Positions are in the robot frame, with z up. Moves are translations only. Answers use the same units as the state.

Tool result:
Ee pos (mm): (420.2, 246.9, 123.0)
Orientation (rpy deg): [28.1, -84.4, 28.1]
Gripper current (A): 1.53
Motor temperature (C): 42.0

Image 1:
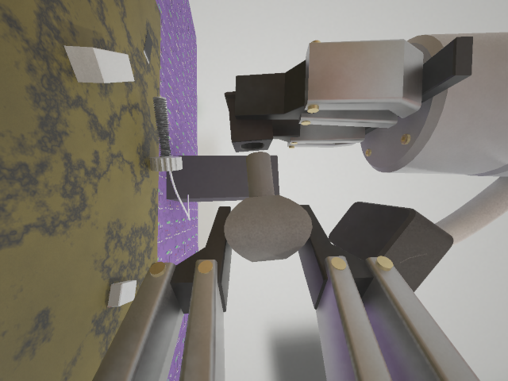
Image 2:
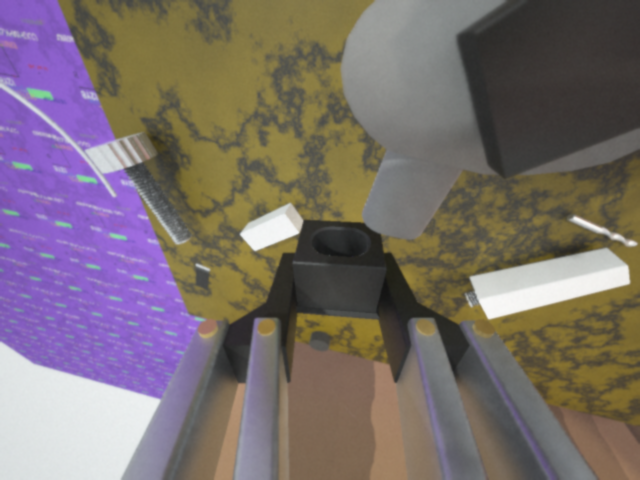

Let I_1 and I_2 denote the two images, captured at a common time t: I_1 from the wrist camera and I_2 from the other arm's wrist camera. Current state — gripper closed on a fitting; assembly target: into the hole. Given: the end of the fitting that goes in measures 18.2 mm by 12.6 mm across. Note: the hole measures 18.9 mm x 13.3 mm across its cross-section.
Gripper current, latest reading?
1.53 A
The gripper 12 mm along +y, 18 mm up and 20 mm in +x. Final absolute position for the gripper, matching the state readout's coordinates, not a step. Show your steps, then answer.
Now at (420.2, 246.9, 123.0)
Move by (20.0, 12.0, 18.0)
x: 420.2 + 20.0 = 440.2
y: 246.9 + 12.0 = 258.9
z: 123.0 + 18.0 = 141.0
So: (440.2, 258.9, 141.0)
